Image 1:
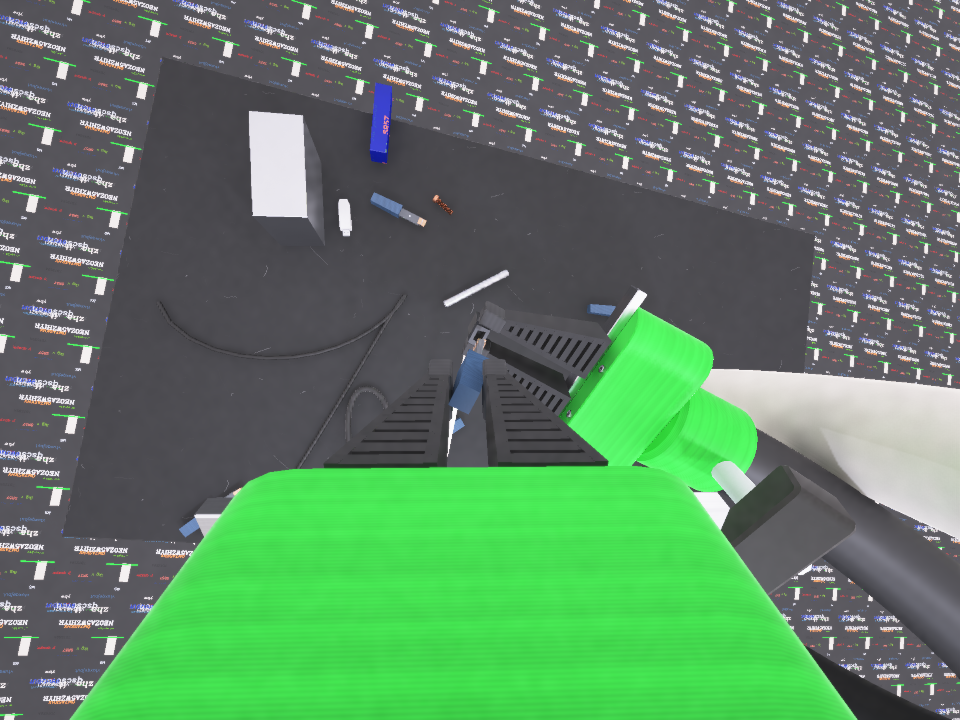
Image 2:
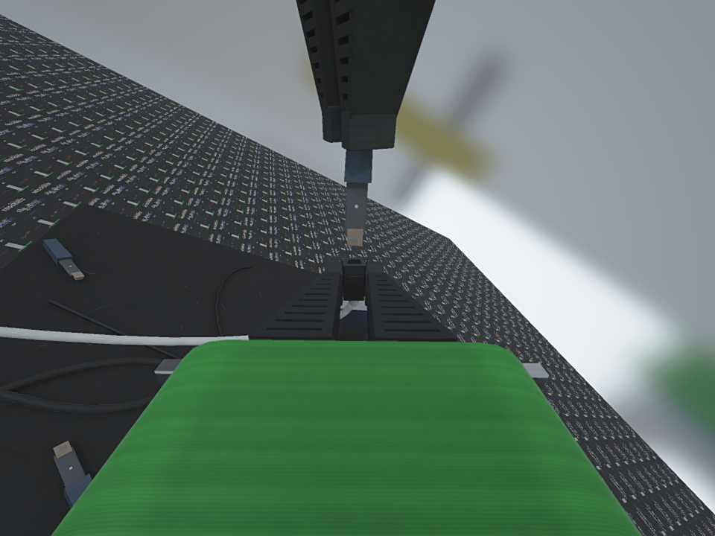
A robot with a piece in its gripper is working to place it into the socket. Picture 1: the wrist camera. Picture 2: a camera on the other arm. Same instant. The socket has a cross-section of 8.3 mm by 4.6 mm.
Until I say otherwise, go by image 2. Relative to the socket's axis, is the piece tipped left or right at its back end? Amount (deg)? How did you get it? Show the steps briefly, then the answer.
Tip at (354, 244)
30 mm back along its center line: (357, 184)
If it were straight, that would be at (355, 186)
The difference has a component of 2.1 px right
At about 2.15 px/mm, that's 2.1 / 2.15 = 1.0 mm
Its back end leans asin(1.0 / 30) = 2° that way, so its tip points left
So: 2 degrees right
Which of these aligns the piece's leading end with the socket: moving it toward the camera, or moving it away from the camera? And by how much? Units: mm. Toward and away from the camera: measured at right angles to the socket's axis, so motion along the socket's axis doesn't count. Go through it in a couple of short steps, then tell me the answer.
Image 2: tip at (354, 244), socket at (354, 261)
Image 1: tip at (479, 344), socket at (479, 336)
Let g be the gap along the axis, d the offset away from image 2's camera, and s the offset to the right in image 2
s ≈ -0.1 mm
In image 2 it looks 9.0 mm out along the axis: 0.85 g + 0.53 d = 9.0
In image 1 it looks 0.0 mm across the axis (right is positive): -0.86 d + 0.51 s = 0.0
Solving: g = 10.6 mm, d = -0.1 mm
So: 0.1 mm away
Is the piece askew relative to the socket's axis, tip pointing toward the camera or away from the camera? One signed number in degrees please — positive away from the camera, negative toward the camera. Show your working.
If it were straight, the piece would be seen about 62° from end-on
It's seen about 70° from end-on
Its back end leans 70 - 62 = 8° away from the camera, so its tip points toward the camera
So: -8
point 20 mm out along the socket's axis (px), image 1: (480, 351)
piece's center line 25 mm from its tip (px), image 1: (475, 360)
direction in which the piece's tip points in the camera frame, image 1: [0.09, -0.35, 0.93]
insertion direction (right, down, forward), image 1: [-0.03, -0.44, 0.90]
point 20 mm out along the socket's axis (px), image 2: (354, 227)
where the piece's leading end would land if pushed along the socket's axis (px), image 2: (354, 261)
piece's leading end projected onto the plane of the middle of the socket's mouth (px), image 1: (479, 336)
